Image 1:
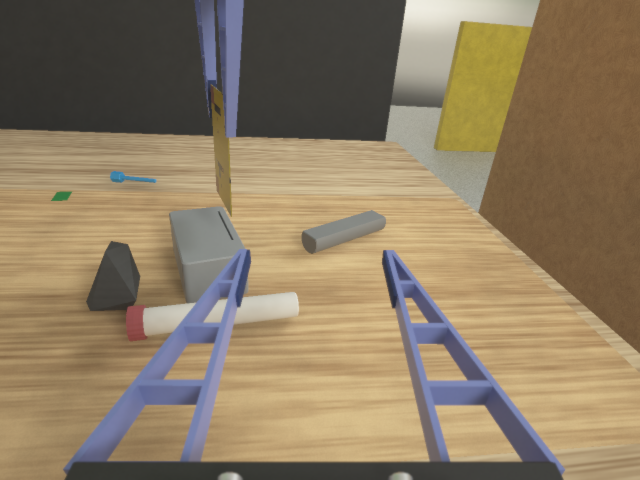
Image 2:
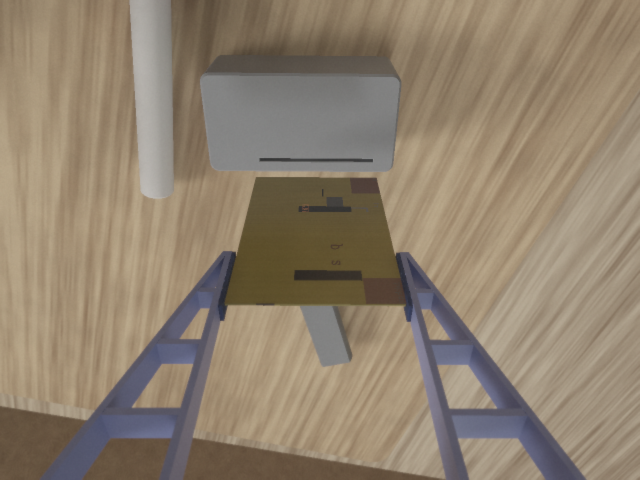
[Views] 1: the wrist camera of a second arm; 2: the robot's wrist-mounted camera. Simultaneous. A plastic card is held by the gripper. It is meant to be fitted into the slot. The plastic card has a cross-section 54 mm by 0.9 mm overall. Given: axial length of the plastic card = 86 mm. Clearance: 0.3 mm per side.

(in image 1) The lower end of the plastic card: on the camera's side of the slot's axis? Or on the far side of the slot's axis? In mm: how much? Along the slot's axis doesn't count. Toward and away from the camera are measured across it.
0.0 mm
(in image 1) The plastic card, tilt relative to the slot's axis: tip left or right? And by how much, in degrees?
0 deg
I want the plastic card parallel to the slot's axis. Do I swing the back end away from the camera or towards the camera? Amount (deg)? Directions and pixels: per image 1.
0 deg
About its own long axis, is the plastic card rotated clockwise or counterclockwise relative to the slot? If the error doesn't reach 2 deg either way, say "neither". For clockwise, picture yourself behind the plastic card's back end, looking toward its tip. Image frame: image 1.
neither
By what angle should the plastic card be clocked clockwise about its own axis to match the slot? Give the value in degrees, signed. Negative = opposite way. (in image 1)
0
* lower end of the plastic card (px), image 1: x=223, y=202
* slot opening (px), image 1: x=224, y=224
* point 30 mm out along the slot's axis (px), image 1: x=223, y=190
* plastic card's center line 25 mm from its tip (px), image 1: x=222, y=173
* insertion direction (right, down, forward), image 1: [-0.07, 0.87, 0.48]
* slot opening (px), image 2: x=316, y=160
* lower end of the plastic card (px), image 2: x=316, y=177
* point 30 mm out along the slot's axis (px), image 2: x=316, y=188
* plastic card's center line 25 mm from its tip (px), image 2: x=316, y=205
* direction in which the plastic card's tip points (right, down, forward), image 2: [0.00, -0.55, 0.84]
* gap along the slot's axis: 19.3 mm
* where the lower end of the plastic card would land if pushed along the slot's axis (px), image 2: x=316, y=160
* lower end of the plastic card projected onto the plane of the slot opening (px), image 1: x=224, y=224
